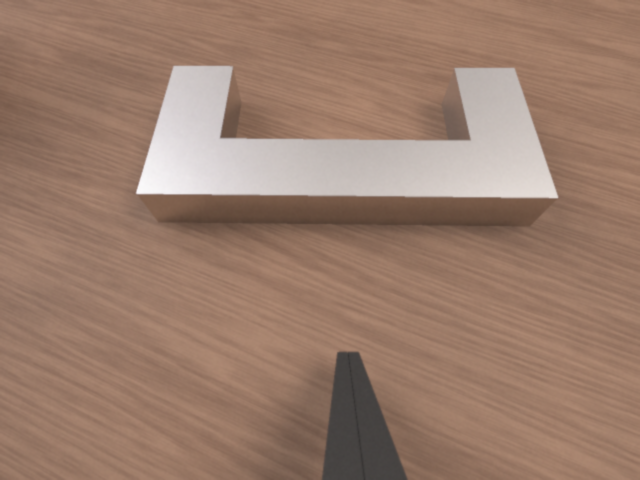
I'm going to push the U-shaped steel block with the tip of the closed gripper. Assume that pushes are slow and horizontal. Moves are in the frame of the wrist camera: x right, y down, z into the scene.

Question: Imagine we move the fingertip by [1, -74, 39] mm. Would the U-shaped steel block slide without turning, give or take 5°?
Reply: Yes
